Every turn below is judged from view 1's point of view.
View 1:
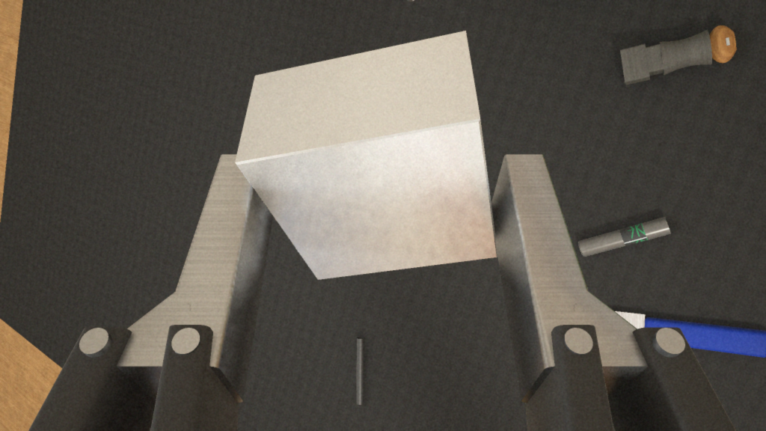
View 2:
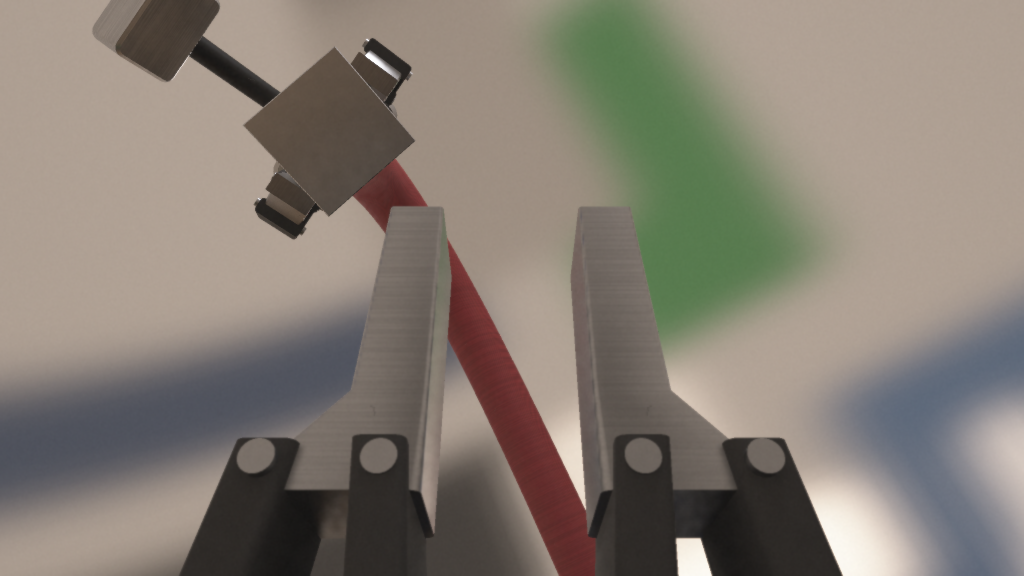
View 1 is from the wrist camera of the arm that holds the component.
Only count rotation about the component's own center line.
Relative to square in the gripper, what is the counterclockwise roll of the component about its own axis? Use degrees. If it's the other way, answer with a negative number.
14
